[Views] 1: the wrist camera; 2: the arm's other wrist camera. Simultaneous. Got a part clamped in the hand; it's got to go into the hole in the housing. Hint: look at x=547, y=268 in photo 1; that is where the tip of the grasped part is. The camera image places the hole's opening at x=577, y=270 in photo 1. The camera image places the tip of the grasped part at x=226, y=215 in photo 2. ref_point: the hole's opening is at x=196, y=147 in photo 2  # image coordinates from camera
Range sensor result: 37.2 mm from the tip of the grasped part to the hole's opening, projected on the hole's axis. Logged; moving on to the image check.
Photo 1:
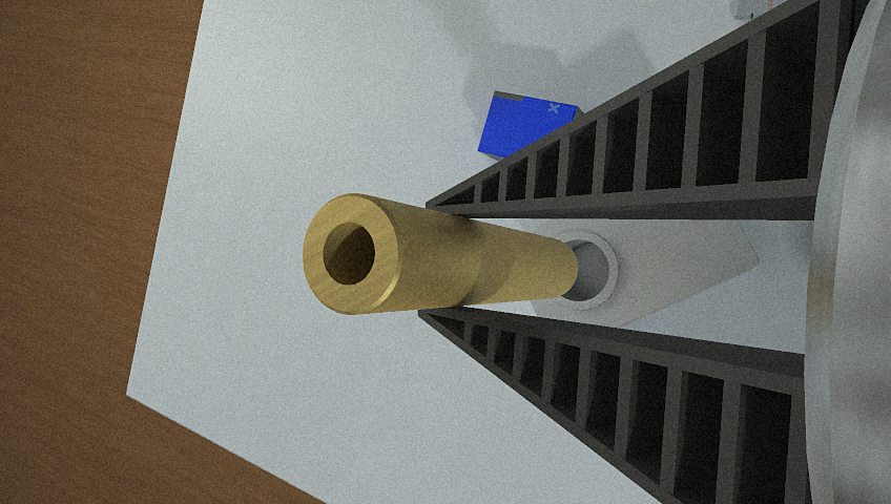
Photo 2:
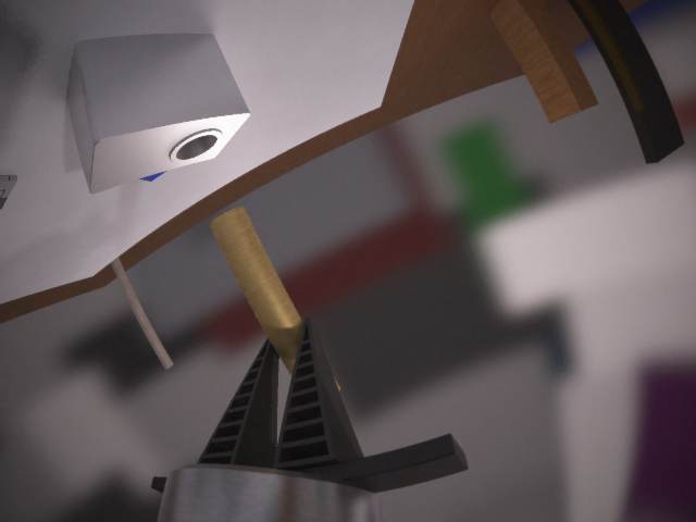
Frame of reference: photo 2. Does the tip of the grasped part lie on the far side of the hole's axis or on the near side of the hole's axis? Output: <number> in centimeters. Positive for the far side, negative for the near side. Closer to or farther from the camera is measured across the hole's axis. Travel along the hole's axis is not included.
0.0
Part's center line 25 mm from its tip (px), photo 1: x=519, y=266
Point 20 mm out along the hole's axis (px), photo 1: x=562, y=269
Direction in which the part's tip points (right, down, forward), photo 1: [0.45, 0.04, 0.89]
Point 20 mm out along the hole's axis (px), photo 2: x=212, y=183
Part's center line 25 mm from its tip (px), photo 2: x=250, y=264
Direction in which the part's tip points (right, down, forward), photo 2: [-0.44, -0.89, -0.13]
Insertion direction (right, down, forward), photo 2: [-0.44, -0.89, -0.13]
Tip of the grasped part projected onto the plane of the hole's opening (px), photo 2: x=196, y=147
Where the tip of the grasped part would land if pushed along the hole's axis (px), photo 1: x=578, y=270
